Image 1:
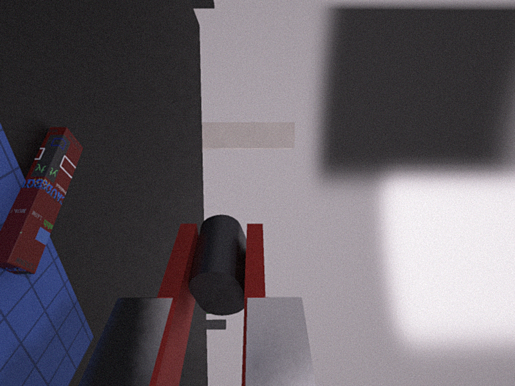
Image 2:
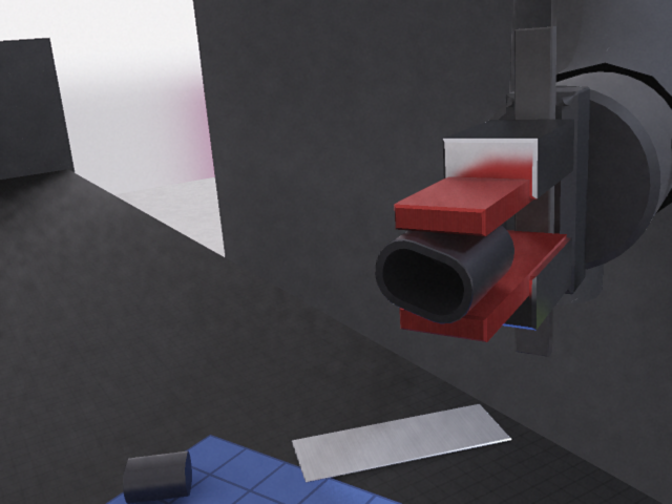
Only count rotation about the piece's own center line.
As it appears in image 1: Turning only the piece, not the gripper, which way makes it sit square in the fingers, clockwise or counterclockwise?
Clockwise
